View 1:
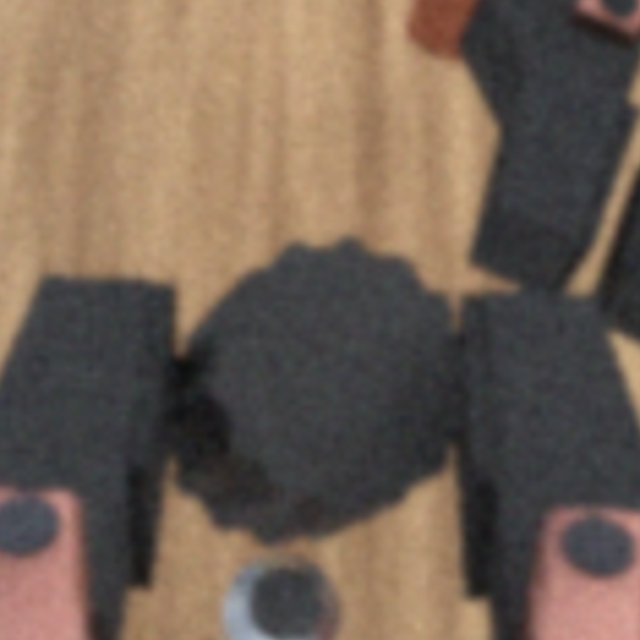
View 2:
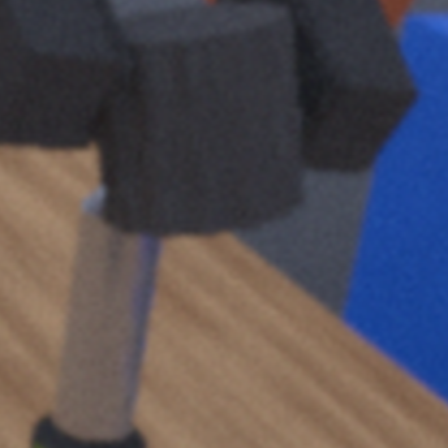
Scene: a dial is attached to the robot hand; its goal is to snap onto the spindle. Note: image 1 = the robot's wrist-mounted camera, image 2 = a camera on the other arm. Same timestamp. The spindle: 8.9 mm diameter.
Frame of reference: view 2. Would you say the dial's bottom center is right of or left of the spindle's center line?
Right
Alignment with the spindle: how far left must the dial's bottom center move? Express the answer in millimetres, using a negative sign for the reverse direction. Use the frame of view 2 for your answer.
+7.7
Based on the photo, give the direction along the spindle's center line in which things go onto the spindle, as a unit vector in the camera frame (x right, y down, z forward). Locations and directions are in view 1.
[-0.11, 0.58, 0.81]
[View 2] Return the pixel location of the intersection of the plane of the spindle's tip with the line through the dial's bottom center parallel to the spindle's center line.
x=197, y=243
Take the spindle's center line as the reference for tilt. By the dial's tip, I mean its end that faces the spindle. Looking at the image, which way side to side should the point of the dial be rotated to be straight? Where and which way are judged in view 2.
Left
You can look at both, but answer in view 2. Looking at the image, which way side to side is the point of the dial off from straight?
Right
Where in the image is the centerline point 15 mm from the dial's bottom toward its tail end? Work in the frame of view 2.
x=188, y=53
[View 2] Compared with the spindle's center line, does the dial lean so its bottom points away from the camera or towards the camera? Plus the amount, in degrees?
Towards, 4.1°
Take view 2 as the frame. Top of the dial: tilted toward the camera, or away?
Away
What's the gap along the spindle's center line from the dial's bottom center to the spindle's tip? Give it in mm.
3.5 mm
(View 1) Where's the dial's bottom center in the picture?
x=276, y=420
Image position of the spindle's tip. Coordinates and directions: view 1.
x=285, y=605
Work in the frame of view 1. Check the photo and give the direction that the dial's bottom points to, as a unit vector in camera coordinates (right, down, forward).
[-0.27, 0.40, 0.88]
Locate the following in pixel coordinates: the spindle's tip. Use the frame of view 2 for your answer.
x=125, y=194
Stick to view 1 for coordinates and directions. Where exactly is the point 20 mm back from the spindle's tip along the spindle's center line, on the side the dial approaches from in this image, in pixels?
x=315, y=512
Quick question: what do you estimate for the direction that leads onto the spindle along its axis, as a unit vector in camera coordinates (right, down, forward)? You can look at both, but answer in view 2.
[-0.10, 0.91, 0.39]
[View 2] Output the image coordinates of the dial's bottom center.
x=203, y=208
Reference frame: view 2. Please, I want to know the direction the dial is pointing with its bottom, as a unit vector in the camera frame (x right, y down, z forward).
[0.13, 0.95, 0.29]
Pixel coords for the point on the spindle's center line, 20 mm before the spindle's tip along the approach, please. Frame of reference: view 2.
x=154, y=3
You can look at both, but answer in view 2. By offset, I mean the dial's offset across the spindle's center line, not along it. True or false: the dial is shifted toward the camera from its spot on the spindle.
True
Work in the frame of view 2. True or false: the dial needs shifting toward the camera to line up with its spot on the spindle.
False
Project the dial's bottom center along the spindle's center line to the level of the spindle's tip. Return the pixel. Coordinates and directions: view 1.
x=272, y=437
